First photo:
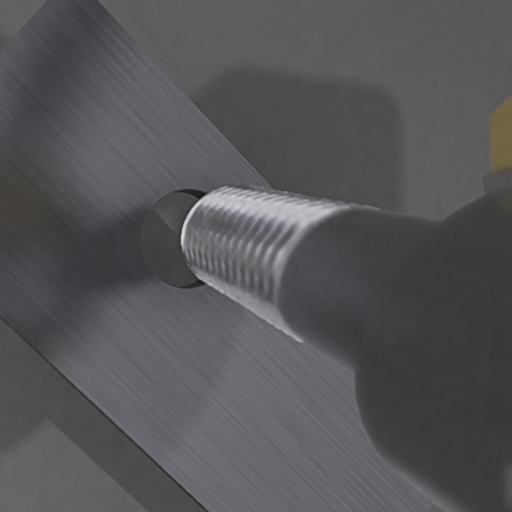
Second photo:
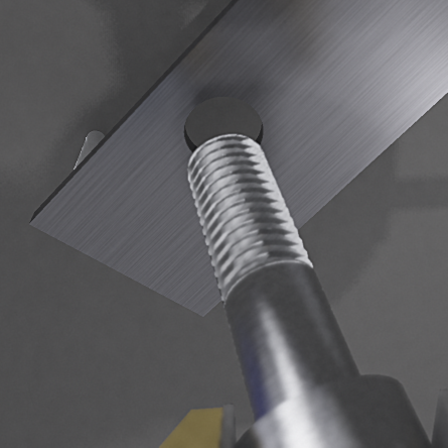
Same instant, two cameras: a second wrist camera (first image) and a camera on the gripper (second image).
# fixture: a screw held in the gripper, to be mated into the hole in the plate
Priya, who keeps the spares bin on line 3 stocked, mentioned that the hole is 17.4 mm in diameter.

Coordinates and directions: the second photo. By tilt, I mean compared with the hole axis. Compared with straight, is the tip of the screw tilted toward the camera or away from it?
The tip is tilted 9.9° toward the camera.
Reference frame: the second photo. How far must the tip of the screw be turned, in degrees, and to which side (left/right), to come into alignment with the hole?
10.7 degrees, right
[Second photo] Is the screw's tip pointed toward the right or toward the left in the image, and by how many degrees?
Toward the left, 10.7°
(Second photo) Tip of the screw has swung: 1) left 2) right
1
